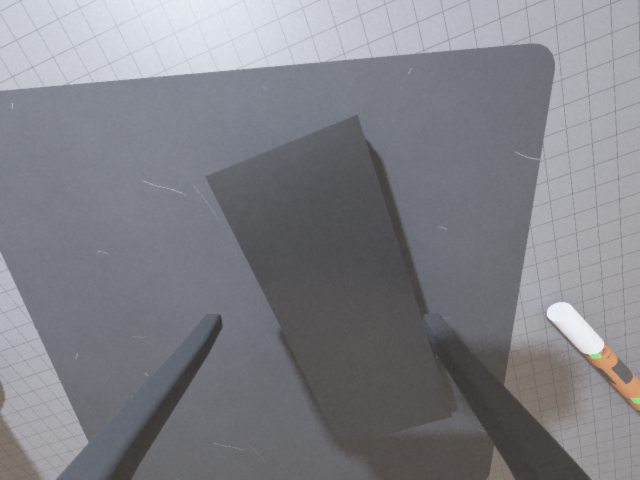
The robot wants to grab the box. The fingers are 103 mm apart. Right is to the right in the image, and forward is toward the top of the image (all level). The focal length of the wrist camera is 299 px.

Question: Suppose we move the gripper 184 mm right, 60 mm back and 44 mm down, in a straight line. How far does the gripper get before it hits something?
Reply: About 108 mm

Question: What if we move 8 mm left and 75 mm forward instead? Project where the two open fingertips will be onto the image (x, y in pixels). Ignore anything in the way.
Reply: (185, 172) and (424, 171)

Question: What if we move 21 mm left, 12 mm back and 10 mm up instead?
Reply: (175, 354) and (383, 354)

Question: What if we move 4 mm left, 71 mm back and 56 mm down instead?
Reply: (250, 357) and (384, 357)

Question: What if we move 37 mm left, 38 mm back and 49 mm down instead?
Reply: (197, 325) and (342, 325)
